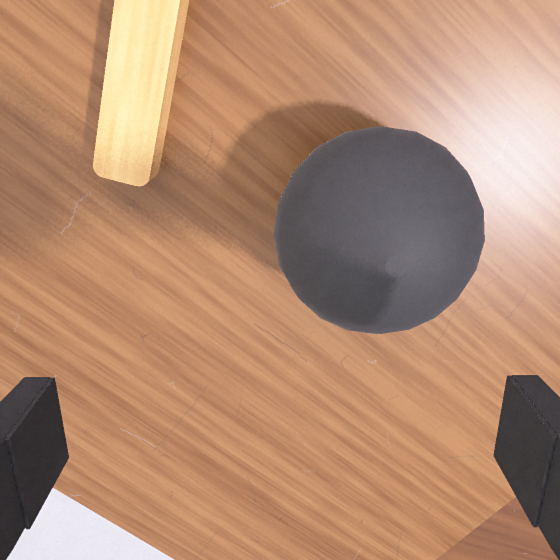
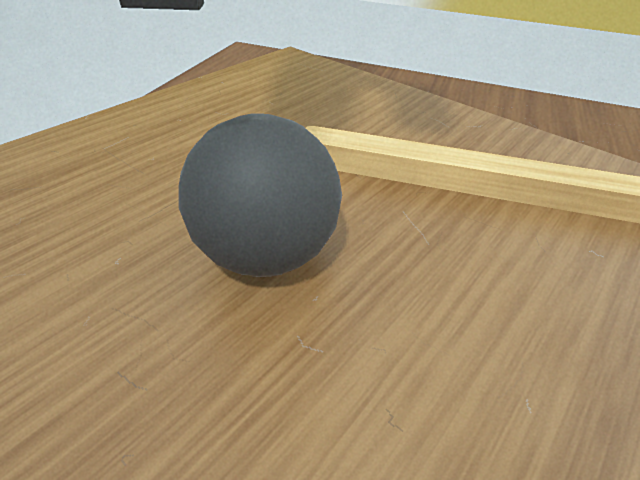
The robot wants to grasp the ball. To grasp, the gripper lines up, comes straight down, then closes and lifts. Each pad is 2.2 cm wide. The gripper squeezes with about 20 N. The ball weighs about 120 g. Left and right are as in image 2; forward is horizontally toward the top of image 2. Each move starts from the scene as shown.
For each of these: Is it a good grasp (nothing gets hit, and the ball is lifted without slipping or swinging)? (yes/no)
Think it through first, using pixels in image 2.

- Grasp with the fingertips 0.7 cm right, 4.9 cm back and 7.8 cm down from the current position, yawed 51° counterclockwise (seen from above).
Open fingertips: (156, 169) and (317, 268)
Their height above the table: 3.9 cm
Way in: clear.
The fingers overlap it by 3.2 cm from their tips.
Width at the pads: 6.8 cm
Once gripped, the pads press on it about 20° from head-on.
Weight: about 120 g
Center of mass: (262, 197), 2.0 cm horizontally from the middle of where it's gripped
The pads can hold that.
Answer: yes

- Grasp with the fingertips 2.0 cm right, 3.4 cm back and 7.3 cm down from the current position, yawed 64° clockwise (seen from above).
Open fingertips: (144, 209) and (359, 158)
Their height above the table: 4.4 cm
Way in: clear.
The fingers overlap it by 2.8 cm from their tips.
Width at the pads: 6.8 cm
Once gripped, the pads press on it about 10° from head-on.
Weight: about 120 g
Center of mass: (262, 197), 0.1 cm horizontally from the middle of where it's gripped
The pads can hold that.
Answer: yes

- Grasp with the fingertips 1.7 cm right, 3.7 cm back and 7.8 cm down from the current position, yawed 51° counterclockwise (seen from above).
Open fingertips: (184, 154) and (343, 244)
Their height above the table: 3.9 cm
Way in: clear.
The fingers overlap it by 3.3 cm from their tips.
Width at the pads: 7.1 cm
Once gripped, the pads press on it about 10° from head-on.
Weight: about 120 g
Center of mass: (262, 197), 0.4 cm horizontally from the middle of where it's gripped
The pads can hold that.
Answer: yes

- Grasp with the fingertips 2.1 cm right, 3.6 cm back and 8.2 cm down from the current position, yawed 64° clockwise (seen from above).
Open fingertips: (149, 230) and (359, 176)
Their height above the table: 3.5 cm
Way in: clear.
The fingers overlap it by 3.7 cm from their tips.
Width at the pads: 7.1 cm
Once gripped, the pads press on it head-on.
Weight: about 120 g
Center of mass: (262, 197), 0.2 cm horizontally from the middle of where it's gripped
The pads can hold that.
Answer: yes

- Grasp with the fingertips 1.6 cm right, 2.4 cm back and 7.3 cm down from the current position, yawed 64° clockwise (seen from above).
Open fingertips: (141, 194) and (350, 147)
Their height above the table: 4.4 cm
Way in: clear.
The fingers overlap it by 2.8 cm from their tips.
Width at the pads: 6.8 cm
Once gripped, the pads press on it about 10° from head-on.
Weight: about 120 g
Center of mass: (262, 197), 1.0 cm horizontally from the middle of where it's gripped
The pads can hold that.
Answer: yes
